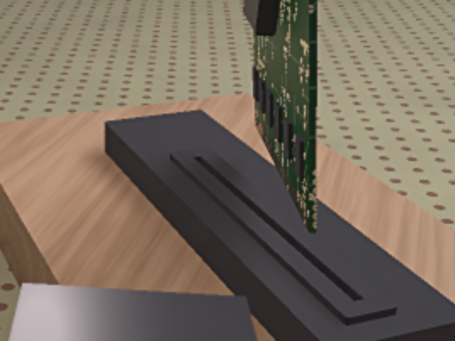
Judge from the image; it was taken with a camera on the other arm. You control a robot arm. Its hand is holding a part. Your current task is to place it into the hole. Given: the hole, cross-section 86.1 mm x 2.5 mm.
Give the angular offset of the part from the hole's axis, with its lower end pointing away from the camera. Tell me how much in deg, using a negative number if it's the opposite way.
-5
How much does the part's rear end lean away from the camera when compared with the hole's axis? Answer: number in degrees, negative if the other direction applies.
5
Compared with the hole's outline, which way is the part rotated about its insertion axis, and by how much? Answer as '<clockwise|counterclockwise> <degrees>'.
clockwise 21
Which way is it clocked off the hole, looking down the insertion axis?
Clockwise
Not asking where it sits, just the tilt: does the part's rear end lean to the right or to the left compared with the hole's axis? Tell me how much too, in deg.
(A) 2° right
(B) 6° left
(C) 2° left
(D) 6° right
B
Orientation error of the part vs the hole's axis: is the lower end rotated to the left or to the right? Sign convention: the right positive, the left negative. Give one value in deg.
6
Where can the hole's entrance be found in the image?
(264, 216)
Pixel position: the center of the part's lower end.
(280, 170)
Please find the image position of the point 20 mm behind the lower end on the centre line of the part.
(279, 92)
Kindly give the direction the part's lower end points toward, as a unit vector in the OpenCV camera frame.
[0.08, 0.92, 0.38]
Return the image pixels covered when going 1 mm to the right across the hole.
3.9
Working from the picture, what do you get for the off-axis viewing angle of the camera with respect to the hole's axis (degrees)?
64
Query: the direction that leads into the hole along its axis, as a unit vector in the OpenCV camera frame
[-0.01, 0.88, 0.47]
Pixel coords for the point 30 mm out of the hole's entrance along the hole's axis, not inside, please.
(275, 107)
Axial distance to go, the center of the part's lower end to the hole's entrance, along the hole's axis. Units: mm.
13.5 mm
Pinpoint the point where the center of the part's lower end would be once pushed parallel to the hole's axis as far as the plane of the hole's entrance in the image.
(275, 217)
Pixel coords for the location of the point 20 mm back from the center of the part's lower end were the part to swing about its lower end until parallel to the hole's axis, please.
(287, 94)
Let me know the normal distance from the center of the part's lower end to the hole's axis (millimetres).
2.8
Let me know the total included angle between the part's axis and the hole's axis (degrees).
8
